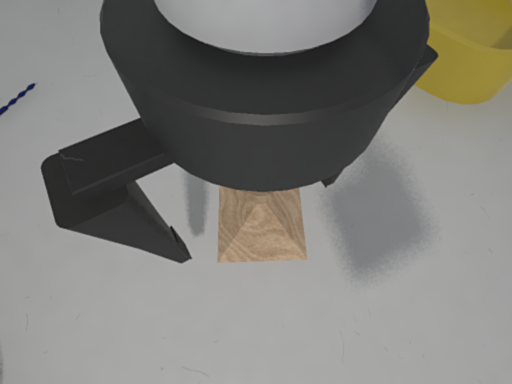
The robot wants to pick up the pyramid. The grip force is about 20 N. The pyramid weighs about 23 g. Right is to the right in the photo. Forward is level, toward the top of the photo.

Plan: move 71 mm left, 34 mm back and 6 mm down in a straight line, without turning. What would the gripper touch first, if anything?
The pyramid
